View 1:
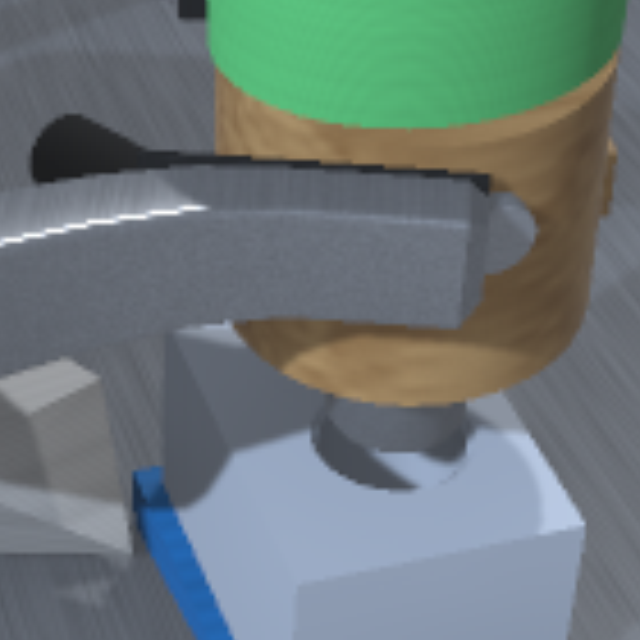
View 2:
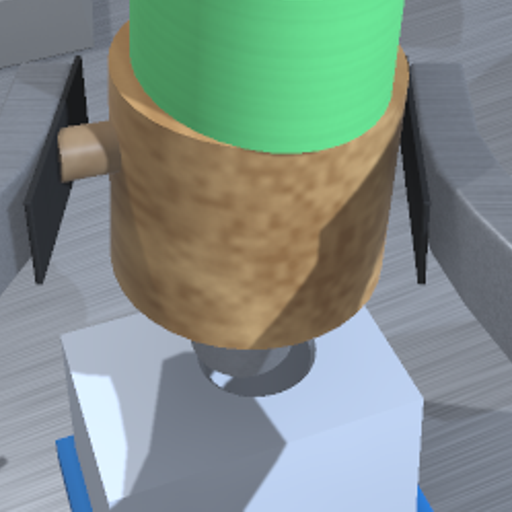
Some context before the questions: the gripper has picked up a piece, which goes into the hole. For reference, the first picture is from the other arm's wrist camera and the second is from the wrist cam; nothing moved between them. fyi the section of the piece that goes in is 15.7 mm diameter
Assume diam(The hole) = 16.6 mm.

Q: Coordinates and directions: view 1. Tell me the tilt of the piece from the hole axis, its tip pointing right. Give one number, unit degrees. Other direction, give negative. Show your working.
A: Tip at (395, 406)
50 mm back along its center line: (417, 35)
If it were straight, that would be at (431, 16)
The difference has a component of 12.7 px left
At about 10.21 px/mm, that's 12.7 / 10.21 = 1.2 mm
Its tail end leans asin(1.2 / 50) = 1° that way, so its tip points right
Final answer: +1
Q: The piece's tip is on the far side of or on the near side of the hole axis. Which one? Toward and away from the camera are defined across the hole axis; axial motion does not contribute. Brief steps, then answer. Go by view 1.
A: View 1: tip at (395, 406), hole at (393, 436)
View 2: tip at (241, 338), hole at (256, 350)
Let g be the gap along the axis, d the offset away from view 1's camera, and s the offset to the right in view 1
s ≈ 0.0 mm
In view 1 it looks 3.3 mm out along the axis: 0.77 g + 0.64 d = 3.3
In view 2 it looks -2.3 mm across the axis (right is positive): -1.0 d + 0.1 s = -2.3
Solving: g = 2.4 mm, d = 2.3 mm
Final answer: far side
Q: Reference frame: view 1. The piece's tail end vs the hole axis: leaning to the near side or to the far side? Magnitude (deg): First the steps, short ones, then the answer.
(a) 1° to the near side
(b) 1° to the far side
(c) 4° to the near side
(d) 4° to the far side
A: Tip at (395, 406)
50 mm back along its center line: (417, 35)
If it were straight, that would be at (431, 16)
The difference has a component of 19.4 px to the near side
At about 5.13 px/mm, that's 19.4 / 5.13 = 3.8 mm
Its tail end leans asin(3.8 / 50) = 4° that way, so its tip points to the far side
Final answer: c
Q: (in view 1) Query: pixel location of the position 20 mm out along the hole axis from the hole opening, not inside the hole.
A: (406, 291)
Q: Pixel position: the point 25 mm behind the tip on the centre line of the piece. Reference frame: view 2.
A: (249, 213)
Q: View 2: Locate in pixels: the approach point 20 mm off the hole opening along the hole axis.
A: (254, 250)
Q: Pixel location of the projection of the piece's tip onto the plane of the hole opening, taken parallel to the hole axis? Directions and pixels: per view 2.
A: (241, 350)
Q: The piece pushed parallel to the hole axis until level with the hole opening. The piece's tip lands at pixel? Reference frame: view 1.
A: (394, 422)
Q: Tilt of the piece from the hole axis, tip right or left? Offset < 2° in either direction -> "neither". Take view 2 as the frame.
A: left
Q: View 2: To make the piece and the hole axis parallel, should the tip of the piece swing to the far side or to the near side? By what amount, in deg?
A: near side, 2°
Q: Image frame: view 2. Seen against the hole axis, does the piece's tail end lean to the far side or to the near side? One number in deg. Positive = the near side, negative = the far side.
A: +2
